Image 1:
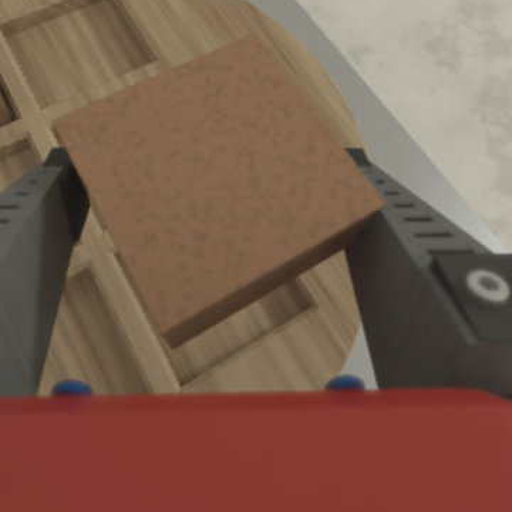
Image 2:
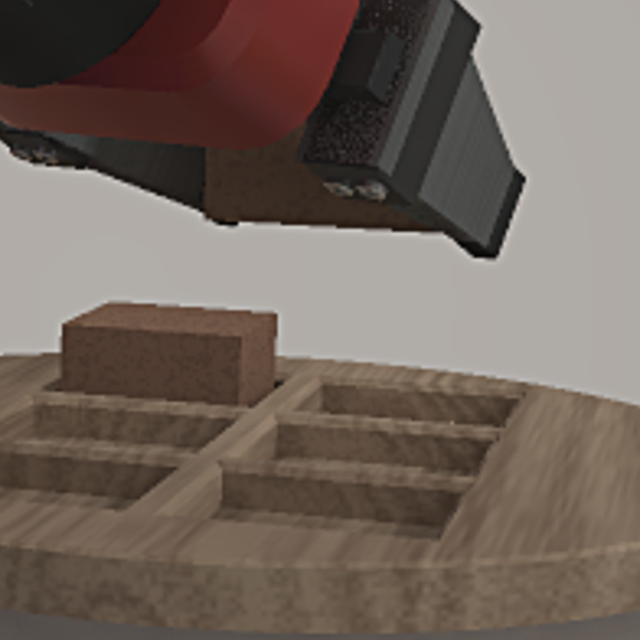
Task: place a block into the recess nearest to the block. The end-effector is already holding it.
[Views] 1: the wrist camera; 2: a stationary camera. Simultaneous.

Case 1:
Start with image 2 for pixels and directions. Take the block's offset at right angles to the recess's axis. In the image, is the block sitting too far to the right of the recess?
Yes
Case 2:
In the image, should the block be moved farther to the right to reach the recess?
No
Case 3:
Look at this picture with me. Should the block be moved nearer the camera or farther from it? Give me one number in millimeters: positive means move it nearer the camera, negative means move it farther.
+2 mm
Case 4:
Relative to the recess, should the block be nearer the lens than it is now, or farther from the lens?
Nearer
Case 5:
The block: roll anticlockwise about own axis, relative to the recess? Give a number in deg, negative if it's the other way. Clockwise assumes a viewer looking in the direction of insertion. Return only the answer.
0
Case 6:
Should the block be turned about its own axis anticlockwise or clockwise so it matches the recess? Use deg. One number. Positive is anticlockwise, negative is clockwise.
0
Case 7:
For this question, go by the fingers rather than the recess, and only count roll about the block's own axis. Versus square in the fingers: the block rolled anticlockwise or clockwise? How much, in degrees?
29° anticlockwise
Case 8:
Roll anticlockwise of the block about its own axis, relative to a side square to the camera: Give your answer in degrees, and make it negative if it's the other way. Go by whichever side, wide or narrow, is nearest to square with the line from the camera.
-9
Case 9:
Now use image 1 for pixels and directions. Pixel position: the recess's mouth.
(210, 278)
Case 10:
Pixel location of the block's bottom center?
(213, 212)
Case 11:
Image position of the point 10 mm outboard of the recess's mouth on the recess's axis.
(210, 272)
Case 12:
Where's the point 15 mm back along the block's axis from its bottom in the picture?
(214, 189)
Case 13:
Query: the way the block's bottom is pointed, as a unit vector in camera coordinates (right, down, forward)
[-0.03, 0.40, 0.92]
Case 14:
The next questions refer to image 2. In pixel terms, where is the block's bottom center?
(342, 216)
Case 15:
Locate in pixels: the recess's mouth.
(320, 497)
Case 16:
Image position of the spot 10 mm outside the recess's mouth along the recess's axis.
(322, 454)
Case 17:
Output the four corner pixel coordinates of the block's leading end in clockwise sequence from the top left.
(203, 220), (252, 200), (471, 213), (443, 234)
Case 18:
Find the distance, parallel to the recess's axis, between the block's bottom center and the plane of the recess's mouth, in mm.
63 mm
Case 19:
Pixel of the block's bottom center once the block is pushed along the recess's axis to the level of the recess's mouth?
(329, 496)
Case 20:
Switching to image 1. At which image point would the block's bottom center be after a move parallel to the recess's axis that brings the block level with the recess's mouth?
(212, 272)
